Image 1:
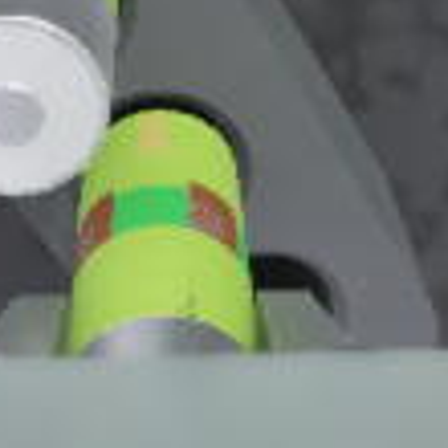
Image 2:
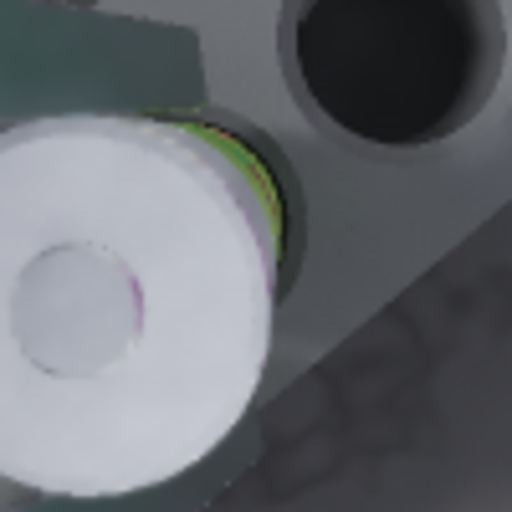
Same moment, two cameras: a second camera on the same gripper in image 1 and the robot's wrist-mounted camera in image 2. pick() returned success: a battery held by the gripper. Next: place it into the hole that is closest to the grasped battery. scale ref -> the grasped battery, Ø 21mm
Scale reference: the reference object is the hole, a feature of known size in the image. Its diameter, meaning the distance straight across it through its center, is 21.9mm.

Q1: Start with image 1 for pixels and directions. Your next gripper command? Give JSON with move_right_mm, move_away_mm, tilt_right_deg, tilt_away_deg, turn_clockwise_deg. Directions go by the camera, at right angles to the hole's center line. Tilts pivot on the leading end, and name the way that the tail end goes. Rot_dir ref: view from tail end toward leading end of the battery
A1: {"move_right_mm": -0.2, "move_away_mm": 0.3, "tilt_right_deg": 0, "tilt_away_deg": 0, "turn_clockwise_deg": 0}
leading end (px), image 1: [160, 178]
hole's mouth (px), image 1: [158, 176]
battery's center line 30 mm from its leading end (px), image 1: [161, 303]
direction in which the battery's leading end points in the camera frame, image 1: [-0.04, -0.59, 0.81]
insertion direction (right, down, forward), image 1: [-0.04, -0.59, 0.81]
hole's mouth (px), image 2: [182, 226]
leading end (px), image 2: [177, 225]
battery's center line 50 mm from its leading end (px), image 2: [120, 273]
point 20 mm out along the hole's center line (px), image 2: [165, 240]
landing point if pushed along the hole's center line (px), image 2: [178, 225]
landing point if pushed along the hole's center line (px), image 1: [159, 174]
